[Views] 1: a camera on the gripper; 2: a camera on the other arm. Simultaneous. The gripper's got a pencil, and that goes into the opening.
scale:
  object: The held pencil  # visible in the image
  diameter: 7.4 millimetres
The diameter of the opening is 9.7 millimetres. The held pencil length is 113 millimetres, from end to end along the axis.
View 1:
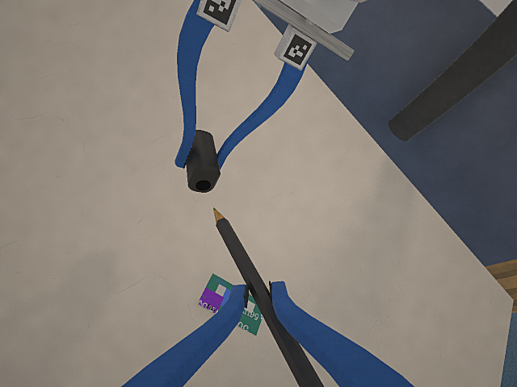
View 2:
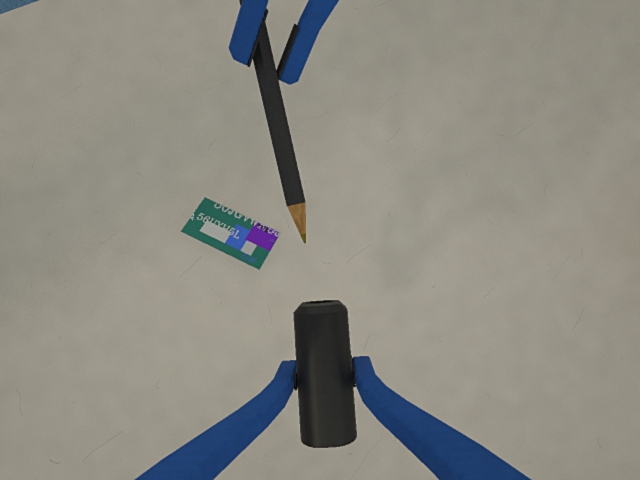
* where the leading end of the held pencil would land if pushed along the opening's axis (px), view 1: x=209, y=183

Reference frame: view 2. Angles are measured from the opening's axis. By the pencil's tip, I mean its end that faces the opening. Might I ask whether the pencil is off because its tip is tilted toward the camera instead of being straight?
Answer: No

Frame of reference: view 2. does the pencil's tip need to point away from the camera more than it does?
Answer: no
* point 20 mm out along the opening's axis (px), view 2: x=315, y=244
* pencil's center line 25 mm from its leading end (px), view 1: x=229, y=236
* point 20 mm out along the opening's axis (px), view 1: x=206, y=209
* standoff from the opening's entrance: 20.4 mm
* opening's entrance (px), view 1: x=203, y=185
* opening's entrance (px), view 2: x=319, y=302

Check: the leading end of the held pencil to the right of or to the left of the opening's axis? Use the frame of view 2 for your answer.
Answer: left

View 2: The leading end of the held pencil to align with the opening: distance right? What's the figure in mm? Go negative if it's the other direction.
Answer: 3.6

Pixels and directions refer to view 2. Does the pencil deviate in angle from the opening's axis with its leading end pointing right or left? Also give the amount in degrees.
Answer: 8.9° right

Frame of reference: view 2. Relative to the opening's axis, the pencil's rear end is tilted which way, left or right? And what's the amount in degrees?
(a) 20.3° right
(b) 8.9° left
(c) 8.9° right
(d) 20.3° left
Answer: b
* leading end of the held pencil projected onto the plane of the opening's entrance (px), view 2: x=308, y=303

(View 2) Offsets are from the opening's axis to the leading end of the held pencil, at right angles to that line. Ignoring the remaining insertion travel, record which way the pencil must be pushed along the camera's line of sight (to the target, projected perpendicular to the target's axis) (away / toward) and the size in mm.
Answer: Away, 2.4 mm

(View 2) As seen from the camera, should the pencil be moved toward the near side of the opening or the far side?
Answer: far
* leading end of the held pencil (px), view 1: x=213, y=207
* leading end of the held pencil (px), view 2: x=305, y=243
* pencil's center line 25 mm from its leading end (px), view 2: x=288, y=170

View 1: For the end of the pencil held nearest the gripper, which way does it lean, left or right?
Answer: right
